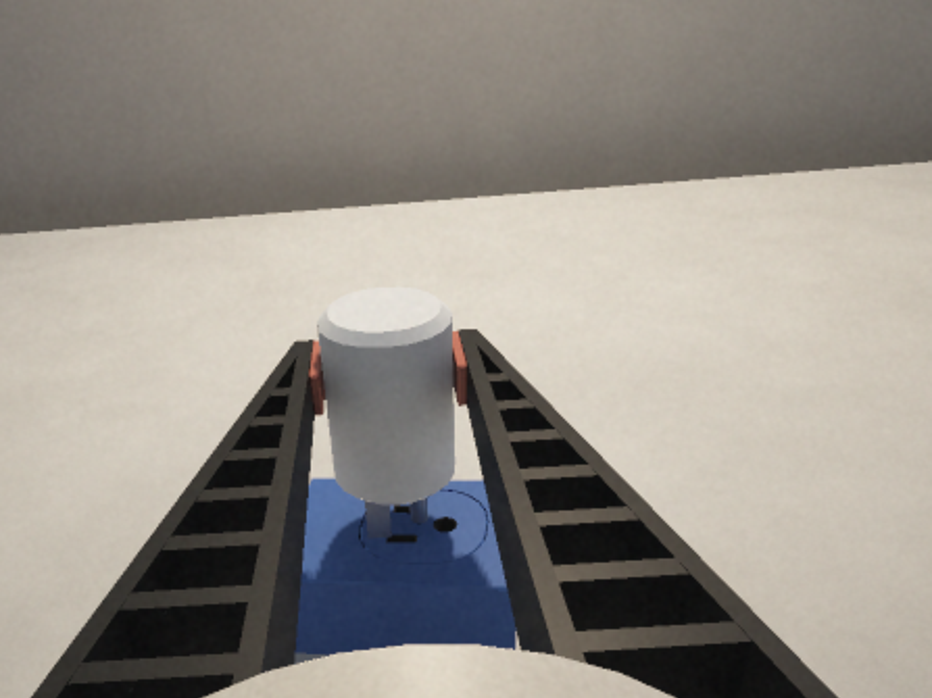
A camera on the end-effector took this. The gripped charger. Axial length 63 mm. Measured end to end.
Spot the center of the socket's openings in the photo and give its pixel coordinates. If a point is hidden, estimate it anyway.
(423, 524)
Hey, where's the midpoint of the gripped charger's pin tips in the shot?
(398, 520)
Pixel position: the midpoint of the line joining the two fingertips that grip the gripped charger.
(386, 353)
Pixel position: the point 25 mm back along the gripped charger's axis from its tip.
(392, 444)
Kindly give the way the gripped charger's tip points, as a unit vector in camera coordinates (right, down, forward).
[0.07, 0.86, 0.50]
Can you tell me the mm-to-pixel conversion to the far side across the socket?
2.3
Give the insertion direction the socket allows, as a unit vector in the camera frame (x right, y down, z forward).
[0.10, 0.87, 0.49]
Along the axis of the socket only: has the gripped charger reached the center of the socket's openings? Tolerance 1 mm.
Yes
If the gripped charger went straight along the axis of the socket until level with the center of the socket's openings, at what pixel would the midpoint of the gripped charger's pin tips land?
(398, 521)
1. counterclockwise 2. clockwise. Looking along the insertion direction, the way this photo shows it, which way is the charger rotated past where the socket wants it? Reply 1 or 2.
1
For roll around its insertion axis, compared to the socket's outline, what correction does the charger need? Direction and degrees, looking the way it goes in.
Clockwise 10°
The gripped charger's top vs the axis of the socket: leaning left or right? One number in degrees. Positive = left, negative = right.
-2
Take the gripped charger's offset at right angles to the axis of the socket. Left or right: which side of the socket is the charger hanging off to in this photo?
left
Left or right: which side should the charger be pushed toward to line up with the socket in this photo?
right
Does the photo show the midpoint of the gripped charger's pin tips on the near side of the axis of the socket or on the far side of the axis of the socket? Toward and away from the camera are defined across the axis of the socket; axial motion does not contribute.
Far side
